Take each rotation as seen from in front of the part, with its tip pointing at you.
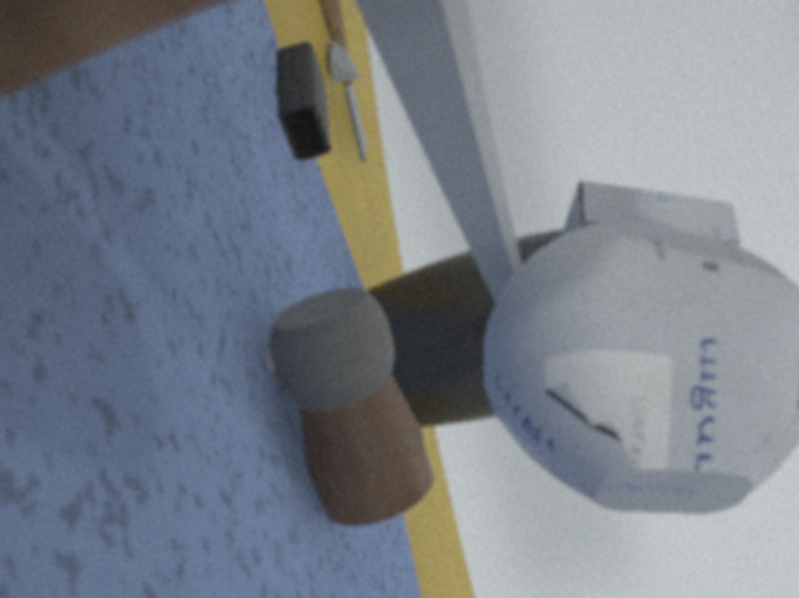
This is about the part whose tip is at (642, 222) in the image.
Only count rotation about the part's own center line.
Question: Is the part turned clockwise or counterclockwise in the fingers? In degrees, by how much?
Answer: counterclockwise, 19°
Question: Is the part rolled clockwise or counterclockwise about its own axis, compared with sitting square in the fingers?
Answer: counterclockwise
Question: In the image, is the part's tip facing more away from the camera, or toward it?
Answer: away
